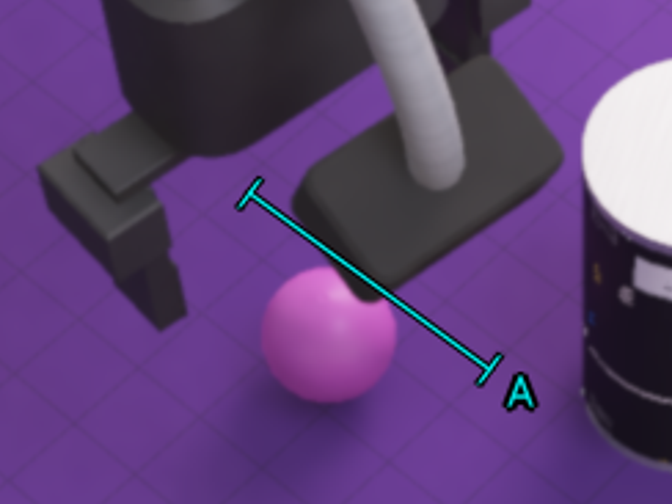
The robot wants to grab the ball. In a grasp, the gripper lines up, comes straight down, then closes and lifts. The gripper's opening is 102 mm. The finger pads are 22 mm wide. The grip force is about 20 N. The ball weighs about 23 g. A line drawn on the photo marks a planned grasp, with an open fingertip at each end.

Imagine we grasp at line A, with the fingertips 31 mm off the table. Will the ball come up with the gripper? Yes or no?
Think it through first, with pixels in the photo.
Open fingertips: (249, 193) and (489, 369)
Way in: clear.
The fingers overlap it by 9 mm from their tips.
They meet a corner or a slope.
That's too steep for friction to hold.
Answer: No
